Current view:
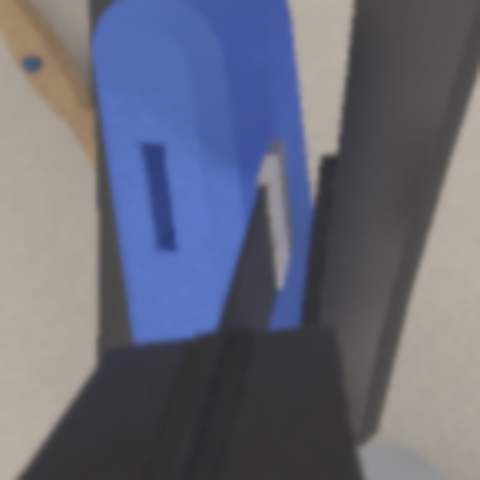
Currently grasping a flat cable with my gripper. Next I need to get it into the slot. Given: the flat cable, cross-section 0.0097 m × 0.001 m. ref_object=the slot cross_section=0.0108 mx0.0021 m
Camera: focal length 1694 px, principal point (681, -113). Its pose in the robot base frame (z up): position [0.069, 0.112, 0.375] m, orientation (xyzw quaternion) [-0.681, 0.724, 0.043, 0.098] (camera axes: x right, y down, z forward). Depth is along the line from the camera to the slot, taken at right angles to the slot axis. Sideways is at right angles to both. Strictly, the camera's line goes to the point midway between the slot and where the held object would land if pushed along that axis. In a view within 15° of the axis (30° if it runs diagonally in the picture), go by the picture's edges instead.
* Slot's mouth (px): (158, 198)
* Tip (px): (282, 188)
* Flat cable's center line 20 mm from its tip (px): (254, 293)
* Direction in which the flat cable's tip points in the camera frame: [-0.12, -0.24, 0.96]
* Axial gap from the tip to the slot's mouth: 0.3 mm
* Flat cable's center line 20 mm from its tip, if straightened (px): (169, 296)
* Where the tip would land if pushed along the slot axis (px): (284, 186)
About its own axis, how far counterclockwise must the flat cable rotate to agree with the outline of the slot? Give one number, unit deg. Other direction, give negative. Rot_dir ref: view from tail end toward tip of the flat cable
0.0
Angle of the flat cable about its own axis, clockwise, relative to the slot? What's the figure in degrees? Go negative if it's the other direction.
0.0
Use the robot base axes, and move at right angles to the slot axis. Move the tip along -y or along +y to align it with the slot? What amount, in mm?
+y, 12.9 mm
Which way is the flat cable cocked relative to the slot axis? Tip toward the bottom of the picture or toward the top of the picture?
Up
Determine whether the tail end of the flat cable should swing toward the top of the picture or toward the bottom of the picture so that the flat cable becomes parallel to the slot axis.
Up
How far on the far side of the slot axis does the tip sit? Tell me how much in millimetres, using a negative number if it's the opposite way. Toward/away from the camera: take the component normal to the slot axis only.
-11.0
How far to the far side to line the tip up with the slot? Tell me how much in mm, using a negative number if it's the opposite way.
11.0
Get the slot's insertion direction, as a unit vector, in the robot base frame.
[0.32, -0.05, -0.95]
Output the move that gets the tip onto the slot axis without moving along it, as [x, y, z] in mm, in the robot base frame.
[-0.8, 12.9, -1.0]
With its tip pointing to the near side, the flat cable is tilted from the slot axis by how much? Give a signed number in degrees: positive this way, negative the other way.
-15.4
